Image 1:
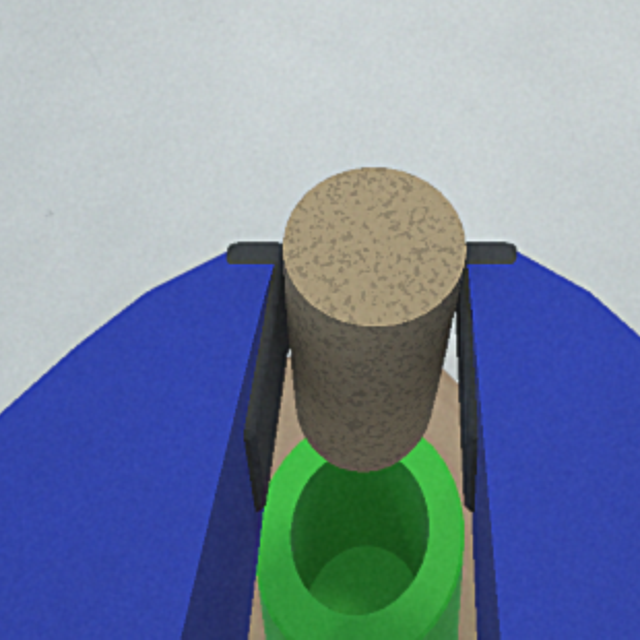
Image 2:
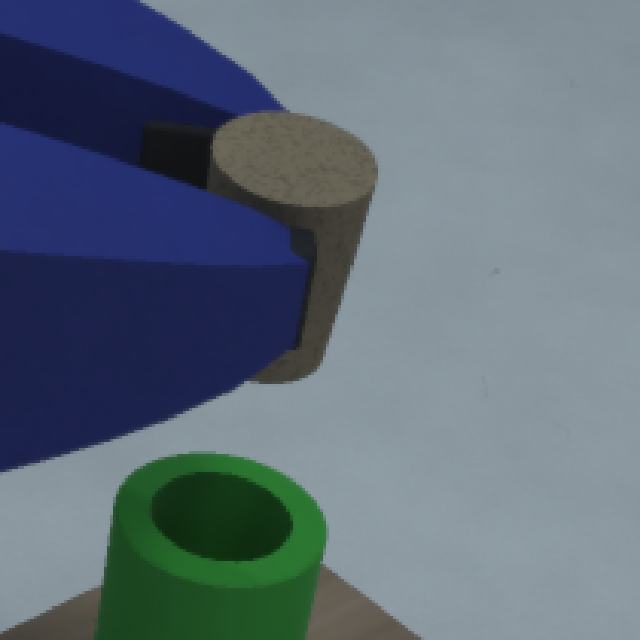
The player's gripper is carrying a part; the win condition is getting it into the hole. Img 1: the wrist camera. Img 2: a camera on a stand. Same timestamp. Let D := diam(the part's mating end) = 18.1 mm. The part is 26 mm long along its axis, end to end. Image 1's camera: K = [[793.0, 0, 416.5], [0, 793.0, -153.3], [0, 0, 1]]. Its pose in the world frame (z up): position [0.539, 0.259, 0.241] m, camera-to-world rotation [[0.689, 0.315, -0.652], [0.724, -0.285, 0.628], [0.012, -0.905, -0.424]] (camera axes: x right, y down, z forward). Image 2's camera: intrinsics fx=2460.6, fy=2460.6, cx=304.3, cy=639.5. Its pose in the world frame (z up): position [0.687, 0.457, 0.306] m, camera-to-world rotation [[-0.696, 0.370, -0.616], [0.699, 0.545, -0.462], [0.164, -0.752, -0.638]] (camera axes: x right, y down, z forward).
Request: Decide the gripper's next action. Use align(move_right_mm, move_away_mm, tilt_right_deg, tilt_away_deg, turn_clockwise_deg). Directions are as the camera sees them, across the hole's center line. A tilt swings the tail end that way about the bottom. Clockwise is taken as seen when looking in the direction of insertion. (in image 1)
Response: align(-1.1, -0.4, -3, 0, 0)
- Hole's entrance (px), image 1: [360, 525]
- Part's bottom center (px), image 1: [364, 393]
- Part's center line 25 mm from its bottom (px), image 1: [374, 246]
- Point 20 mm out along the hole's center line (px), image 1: [357, 436]
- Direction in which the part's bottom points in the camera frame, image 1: [-0.07, 0.91, 0.41]
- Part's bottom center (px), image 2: [258, 341]
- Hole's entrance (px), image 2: [221, 516]
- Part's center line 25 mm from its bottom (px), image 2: [293, 167]
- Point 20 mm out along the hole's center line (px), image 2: [244, 389]
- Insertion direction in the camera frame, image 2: [-0.16, 0.75, 0.64]
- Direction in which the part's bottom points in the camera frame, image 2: [-0.18, 0.71, 0.68]
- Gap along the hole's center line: 28 mm
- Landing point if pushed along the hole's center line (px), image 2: [225, 521]
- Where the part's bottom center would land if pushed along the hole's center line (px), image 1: [368, 521]
